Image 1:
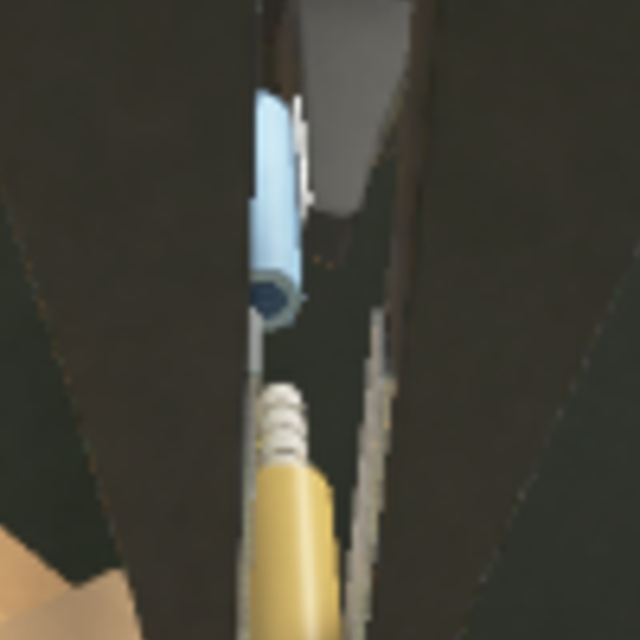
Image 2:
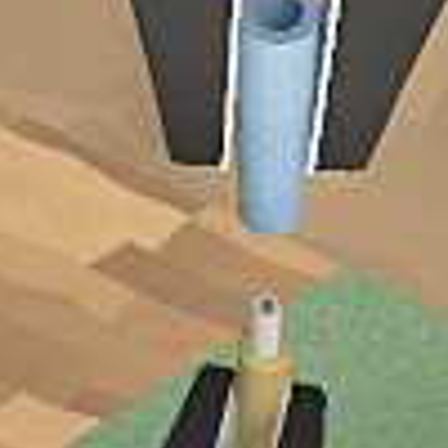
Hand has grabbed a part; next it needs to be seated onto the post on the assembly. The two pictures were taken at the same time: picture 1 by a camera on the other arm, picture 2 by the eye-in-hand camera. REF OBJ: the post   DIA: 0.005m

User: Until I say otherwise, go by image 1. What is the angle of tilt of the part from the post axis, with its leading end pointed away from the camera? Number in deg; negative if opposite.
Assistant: 1
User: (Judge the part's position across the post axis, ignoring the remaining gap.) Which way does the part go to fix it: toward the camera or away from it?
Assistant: Toward the camera, 3 mm.
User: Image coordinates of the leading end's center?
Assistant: [263, 301]
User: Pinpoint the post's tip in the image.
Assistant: [280, 399]
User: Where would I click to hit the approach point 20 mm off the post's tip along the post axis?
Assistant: [273, 289]
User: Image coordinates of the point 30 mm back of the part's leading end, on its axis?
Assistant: [258, 166]
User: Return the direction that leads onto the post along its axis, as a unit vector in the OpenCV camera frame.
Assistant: [-0.01, 0.70, -0.72]
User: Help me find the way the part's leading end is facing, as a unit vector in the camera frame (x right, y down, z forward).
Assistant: [-0.01, 0.71, -0.71]
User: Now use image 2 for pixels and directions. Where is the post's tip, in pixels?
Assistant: [266, 305]
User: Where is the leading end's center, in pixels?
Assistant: [269, 208]
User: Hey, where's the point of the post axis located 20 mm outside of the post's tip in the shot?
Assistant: [269, 241]
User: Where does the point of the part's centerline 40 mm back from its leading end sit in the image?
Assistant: [277, 21]
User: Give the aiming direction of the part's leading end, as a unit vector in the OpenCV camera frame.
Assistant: [0.07, 0.59, 0.81]
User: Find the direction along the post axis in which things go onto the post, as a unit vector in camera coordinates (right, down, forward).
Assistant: [0.07, 0.60, 0.80]
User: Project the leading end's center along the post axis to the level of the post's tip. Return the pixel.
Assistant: [265, 285]
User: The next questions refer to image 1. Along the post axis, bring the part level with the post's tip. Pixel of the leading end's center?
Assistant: [269, 425]
